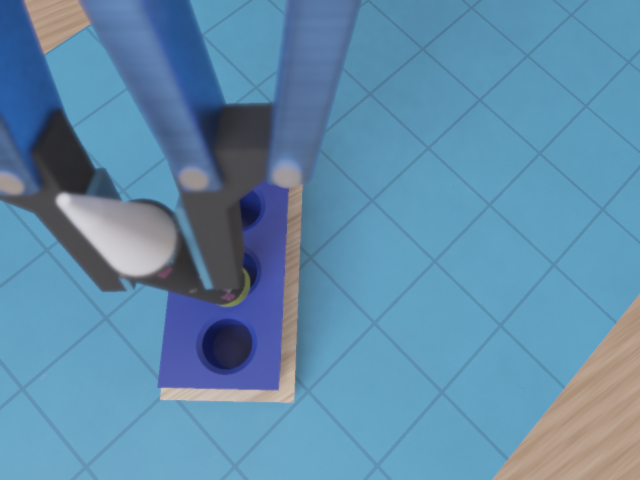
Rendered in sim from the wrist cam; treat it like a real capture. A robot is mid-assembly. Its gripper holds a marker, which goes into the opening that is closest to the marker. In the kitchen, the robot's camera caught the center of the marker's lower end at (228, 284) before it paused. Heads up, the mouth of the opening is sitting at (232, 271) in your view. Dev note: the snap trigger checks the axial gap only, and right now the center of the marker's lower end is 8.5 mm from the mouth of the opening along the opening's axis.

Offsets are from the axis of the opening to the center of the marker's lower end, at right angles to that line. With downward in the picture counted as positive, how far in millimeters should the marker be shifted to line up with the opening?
-7 mm
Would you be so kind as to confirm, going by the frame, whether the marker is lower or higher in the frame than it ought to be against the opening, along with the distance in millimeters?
Lower, 7 mm
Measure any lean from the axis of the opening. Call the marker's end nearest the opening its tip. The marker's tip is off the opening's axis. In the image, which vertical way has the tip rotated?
Up
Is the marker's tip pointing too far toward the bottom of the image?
No
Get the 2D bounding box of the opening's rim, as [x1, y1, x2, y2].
[207, 248, 256, 295]
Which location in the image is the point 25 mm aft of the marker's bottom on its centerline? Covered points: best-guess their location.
(212, 276)
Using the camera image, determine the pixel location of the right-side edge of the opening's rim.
(256, 271)
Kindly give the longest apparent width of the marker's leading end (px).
39
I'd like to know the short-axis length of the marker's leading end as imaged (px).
37
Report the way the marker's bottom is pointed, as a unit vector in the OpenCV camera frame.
[0.01, 0.20, 0.98]
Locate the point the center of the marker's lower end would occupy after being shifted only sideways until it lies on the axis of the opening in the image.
(230, 267)
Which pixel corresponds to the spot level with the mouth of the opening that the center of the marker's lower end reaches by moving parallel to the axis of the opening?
(231, 288)
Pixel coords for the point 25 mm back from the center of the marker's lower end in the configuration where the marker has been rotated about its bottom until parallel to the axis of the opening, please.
(219, 271)
